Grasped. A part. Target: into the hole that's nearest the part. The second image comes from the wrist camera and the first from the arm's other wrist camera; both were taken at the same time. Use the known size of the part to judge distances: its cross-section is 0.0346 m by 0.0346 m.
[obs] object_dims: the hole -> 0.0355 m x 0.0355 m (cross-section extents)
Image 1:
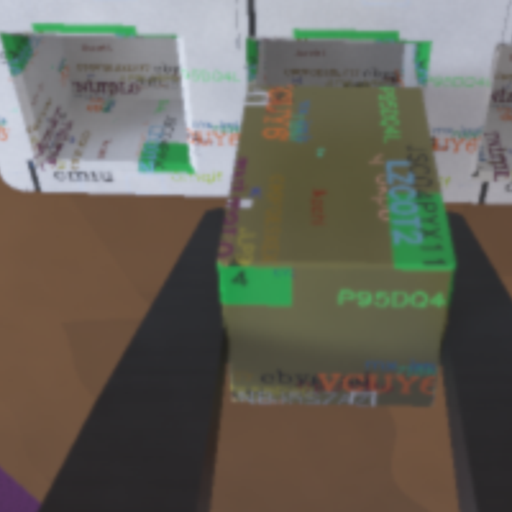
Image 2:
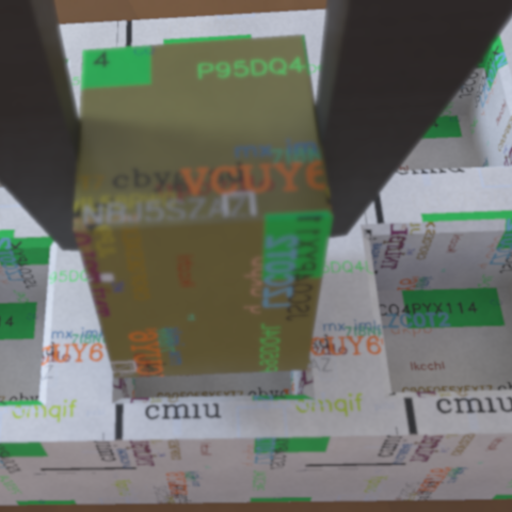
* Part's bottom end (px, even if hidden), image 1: (332, 153)
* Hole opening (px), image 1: (335, 112)
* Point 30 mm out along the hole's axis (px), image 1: (336, 208)
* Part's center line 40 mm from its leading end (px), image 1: (333, 301)
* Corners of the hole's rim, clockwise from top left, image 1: (253, 43), (423, 47), (407, 173), (258, 169)
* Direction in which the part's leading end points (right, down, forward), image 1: [0.03, -0.56, 0.83]
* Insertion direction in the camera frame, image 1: [0.03, -0.60, 0.80]
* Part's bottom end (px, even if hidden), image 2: (205, 292)
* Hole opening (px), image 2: (209, 311)
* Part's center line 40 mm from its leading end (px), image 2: (198, 159)
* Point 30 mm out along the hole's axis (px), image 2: (206, 232)
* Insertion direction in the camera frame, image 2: [0.09, 0.51, 0.86]
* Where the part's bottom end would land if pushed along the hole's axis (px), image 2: (207, 319)
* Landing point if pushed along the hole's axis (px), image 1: (332, 119)

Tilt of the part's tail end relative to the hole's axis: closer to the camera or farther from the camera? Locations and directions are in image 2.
Farther

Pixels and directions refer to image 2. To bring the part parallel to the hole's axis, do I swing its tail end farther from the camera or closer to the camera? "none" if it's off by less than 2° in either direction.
Closer

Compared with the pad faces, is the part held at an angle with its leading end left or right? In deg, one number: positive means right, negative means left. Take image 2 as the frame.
0

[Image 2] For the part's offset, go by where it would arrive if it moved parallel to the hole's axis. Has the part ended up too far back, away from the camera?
No

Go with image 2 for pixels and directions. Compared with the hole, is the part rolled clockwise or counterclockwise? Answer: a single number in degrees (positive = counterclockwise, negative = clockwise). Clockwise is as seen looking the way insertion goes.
1

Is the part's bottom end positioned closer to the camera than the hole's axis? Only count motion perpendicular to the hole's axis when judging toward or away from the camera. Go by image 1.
No

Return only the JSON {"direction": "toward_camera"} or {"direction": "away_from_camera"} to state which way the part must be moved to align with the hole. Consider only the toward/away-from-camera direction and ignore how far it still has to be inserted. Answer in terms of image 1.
{"direction": "toward_camera"}

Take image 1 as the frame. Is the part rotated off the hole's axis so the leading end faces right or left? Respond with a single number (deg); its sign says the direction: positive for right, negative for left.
0
